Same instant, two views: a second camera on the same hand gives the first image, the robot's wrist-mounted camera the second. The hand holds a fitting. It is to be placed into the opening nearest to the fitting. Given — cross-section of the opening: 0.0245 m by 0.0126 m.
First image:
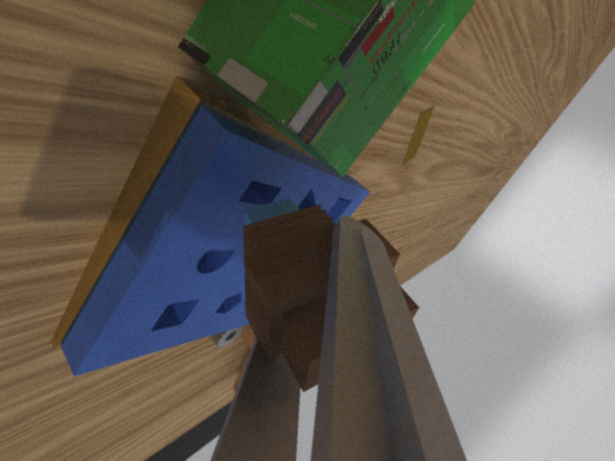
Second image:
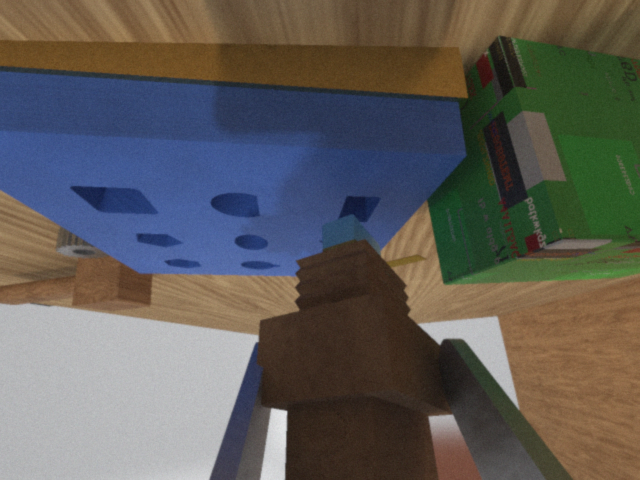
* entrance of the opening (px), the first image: (261, 194)
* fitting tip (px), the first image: (267, 213)
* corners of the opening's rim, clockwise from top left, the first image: (252, 180), (282, 188), (268, 206), (238, 201)
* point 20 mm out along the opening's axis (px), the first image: (285, 220)
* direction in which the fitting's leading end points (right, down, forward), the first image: [-0.49, -0.64, 0.59]
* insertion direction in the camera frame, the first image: [-0.64, -0.66, 0.40]
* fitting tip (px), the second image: (352, 234)
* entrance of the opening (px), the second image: (357, 210)
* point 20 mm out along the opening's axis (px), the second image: (359, 260)
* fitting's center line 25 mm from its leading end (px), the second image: (356, 297)
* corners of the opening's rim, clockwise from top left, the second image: (346, 196), (381, 197), (366, 222), (337, 221)
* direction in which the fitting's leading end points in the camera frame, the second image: [-0.02, -0.84, 0.54]
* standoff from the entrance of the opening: 11.2 mm
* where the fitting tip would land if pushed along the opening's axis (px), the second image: (351, 206)
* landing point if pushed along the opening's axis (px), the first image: (254, 198)
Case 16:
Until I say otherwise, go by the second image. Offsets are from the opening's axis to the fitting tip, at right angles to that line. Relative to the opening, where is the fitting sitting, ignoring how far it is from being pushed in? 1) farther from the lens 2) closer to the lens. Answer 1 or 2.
2
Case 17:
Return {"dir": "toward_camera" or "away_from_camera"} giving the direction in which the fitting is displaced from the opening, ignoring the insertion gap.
{"dir": "toward_camera"}
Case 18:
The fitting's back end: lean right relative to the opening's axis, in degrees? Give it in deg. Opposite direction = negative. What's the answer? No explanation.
+2
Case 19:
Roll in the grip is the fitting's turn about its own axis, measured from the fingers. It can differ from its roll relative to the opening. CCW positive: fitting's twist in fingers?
+30°
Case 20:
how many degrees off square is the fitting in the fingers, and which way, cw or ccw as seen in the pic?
30° ccw
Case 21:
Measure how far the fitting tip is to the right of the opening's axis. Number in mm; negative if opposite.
-2.4
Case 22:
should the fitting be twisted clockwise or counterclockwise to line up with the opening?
clockwise
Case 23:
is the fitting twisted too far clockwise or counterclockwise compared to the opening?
counterclockwise
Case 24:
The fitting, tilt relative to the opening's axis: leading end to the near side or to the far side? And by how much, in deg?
14° to the far side
